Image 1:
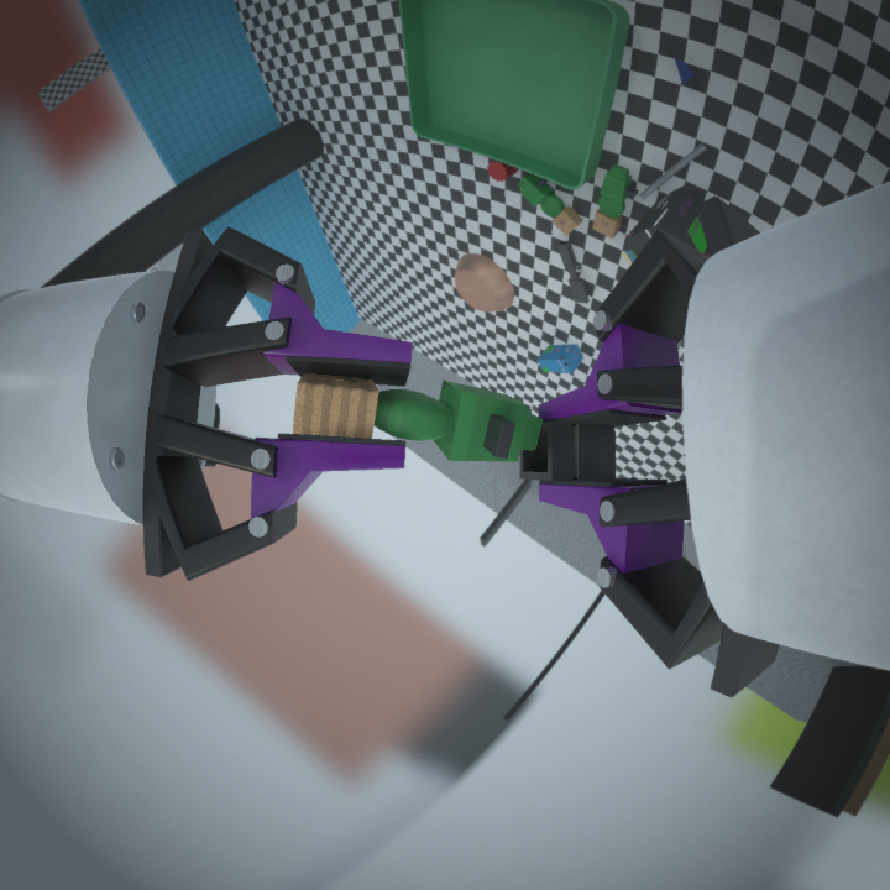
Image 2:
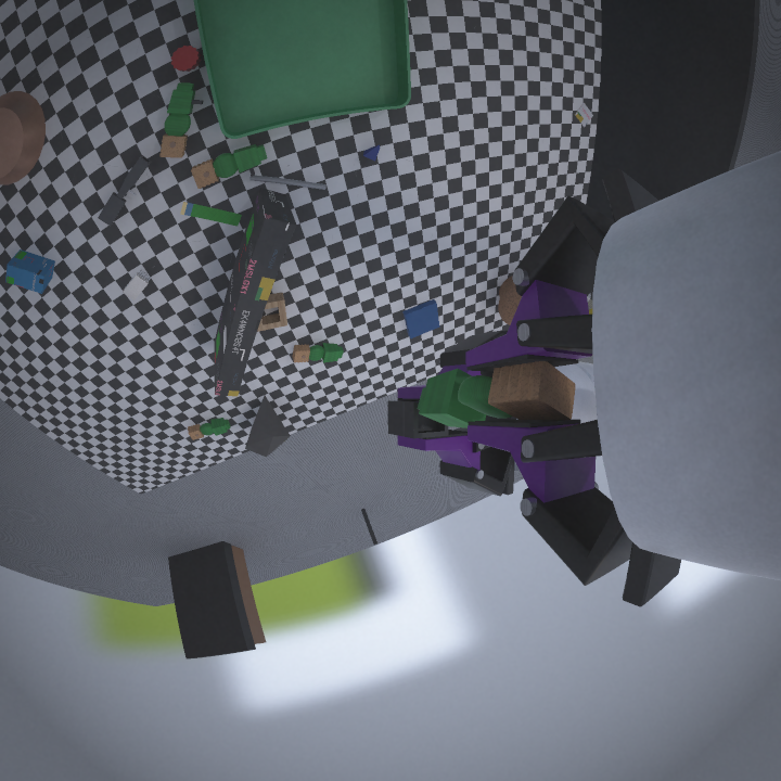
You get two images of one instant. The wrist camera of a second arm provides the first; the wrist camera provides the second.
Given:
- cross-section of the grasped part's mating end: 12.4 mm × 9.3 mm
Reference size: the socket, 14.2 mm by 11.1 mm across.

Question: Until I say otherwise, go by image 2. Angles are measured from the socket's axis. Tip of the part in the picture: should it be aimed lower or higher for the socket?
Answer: higher
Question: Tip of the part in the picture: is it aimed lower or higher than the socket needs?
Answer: lower
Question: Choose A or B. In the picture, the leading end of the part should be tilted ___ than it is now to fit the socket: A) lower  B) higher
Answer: B
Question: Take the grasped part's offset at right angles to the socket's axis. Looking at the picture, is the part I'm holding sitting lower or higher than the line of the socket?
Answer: higher
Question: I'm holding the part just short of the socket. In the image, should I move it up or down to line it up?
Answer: down
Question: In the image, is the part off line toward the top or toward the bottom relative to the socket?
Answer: Toward the top
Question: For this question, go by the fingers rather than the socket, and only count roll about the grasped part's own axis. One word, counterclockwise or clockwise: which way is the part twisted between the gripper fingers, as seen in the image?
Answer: clockwise
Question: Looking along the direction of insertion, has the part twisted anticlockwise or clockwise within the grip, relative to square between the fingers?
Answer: clockwise
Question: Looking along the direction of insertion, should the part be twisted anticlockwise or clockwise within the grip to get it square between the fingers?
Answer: anticlockwise
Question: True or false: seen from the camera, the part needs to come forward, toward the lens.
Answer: False
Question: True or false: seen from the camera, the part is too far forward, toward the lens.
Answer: True
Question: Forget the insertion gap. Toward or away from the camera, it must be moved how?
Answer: Away from the camera
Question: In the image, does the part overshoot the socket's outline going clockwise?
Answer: Yes.
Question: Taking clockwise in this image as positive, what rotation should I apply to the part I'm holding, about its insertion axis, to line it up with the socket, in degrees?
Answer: -21°
